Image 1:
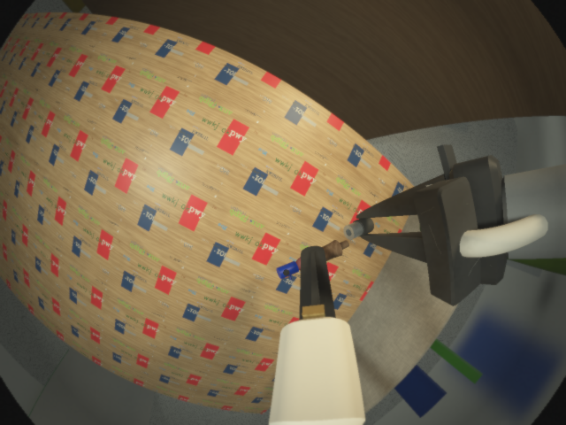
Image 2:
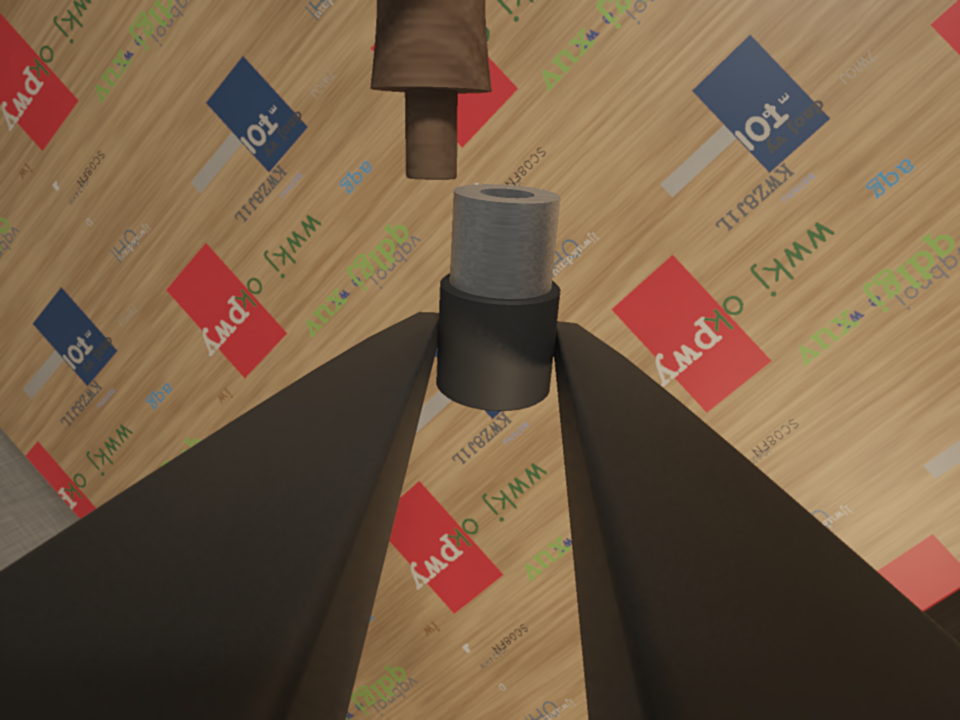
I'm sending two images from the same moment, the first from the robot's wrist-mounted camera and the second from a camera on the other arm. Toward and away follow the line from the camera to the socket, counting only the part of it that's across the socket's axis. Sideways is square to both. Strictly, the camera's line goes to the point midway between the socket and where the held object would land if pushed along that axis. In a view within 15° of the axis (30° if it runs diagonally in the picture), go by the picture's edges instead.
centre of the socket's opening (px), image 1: (348, 232)

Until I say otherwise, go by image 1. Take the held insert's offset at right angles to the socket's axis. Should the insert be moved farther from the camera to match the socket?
No

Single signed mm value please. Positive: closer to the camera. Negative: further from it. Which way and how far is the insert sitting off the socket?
-9.0
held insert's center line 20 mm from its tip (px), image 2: (431, 39)

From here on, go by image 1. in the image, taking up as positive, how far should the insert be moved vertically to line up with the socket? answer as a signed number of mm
+9.8 mm

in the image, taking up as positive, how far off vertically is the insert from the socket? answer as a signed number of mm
-9.8 mm
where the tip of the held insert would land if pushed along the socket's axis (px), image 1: (347, 243)

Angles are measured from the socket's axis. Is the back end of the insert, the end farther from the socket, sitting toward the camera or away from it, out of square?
Away from it

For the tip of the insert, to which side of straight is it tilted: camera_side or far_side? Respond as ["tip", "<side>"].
["tip", "camera_side"]
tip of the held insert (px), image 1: (347, 243)
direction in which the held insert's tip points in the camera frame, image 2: [-0.02, 0.95, 0.31]

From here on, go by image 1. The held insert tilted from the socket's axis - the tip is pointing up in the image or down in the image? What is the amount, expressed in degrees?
up, 1 degree
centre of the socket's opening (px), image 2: (507, 193)
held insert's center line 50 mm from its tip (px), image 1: (307, 261)
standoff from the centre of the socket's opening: 0.5 mm
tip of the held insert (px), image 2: (431, 178)
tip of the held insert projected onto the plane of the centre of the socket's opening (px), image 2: (431, 181)
